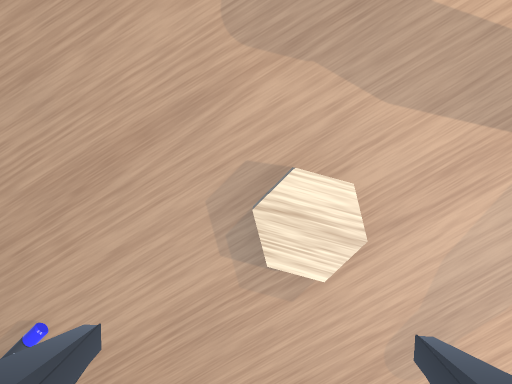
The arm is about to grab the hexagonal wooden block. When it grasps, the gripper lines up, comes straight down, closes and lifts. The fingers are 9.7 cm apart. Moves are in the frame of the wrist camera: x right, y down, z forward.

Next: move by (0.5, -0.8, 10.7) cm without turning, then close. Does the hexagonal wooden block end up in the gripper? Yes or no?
No

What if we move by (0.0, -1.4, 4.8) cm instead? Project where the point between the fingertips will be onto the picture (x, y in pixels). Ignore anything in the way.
(256, 265)

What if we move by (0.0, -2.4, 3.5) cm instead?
(256, 247)

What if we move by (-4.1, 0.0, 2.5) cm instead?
(149, 314)

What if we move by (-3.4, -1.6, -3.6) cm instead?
(95, 336)

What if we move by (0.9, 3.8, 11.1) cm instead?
(270, 329)

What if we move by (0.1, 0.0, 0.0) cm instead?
(261, 342)

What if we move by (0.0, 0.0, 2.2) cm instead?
(256, 317)

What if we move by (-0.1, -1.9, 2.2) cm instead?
(253, 264)
